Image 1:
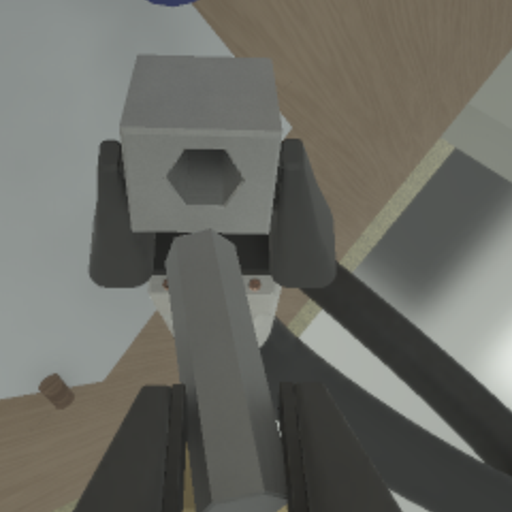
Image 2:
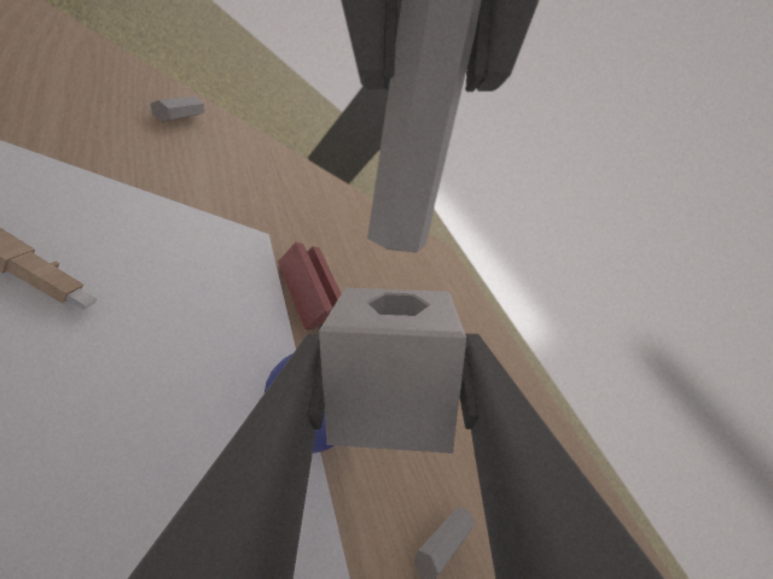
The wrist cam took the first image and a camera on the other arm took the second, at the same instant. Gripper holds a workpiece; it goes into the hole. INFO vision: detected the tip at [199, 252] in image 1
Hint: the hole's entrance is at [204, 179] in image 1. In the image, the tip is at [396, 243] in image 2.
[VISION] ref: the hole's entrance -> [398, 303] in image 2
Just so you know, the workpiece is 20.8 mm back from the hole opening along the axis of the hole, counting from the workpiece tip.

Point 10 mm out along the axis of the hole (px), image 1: [203, 204]
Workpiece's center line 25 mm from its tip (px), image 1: [215, 340]
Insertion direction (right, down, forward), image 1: [0.01, -0.74, 0.68]
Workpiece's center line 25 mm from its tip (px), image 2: [415, 146]
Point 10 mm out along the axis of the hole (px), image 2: [399, 273]
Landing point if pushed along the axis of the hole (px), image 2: [395, 310]
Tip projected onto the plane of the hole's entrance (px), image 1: [201, 198]
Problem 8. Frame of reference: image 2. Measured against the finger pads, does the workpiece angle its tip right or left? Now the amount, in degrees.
9° left
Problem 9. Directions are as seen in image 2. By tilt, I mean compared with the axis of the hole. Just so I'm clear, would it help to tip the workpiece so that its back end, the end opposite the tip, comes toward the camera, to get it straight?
No
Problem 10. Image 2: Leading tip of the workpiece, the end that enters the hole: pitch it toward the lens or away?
Toward the lens
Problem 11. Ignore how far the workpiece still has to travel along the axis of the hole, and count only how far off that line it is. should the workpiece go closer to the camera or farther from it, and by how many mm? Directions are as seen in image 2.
farther from the camera, 5.8 mm
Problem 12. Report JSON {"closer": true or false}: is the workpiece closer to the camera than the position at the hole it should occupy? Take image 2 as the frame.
{"closer": true}
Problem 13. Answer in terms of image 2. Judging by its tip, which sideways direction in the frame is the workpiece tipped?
Left
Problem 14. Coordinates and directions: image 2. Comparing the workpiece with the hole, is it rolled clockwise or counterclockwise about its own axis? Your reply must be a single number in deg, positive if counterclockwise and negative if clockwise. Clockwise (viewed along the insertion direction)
+13
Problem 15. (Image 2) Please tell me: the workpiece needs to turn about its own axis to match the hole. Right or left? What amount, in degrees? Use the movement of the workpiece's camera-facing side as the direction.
13° left
